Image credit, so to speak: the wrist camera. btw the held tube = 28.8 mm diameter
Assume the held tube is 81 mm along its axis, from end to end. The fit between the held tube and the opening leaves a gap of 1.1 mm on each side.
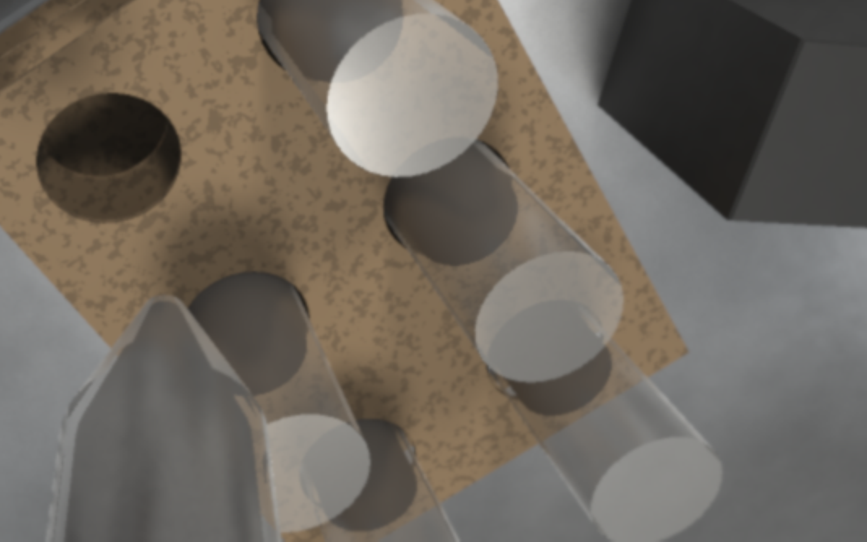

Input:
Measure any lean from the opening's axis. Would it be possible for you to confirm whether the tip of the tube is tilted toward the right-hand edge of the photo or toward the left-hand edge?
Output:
It is tilted toward the right-hand edge.

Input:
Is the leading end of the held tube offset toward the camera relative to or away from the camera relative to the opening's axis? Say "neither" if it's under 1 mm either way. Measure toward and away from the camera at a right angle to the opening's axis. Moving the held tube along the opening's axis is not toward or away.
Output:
Away

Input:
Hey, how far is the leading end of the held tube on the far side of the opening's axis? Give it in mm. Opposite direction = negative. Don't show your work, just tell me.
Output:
3.1

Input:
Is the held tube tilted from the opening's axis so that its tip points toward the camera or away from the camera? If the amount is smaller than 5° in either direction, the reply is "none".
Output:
none

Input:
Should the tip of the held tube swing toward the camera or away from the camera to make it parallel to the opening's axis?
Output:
Away
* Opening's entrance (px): (109, 159)
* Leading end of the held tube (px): (164, 312)
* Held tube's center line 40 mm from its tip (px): (164, 528)
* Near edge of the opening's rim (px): (95, 94)
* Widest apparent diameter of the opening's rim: 147 px
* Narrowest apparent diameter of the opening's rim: 129 px
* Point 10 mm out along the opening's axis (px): (113, 182)
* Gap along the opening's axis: 50.3 mm
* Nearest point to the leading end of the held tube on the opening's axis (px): (135, 302)
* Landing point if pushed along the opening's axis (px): (131, 168)
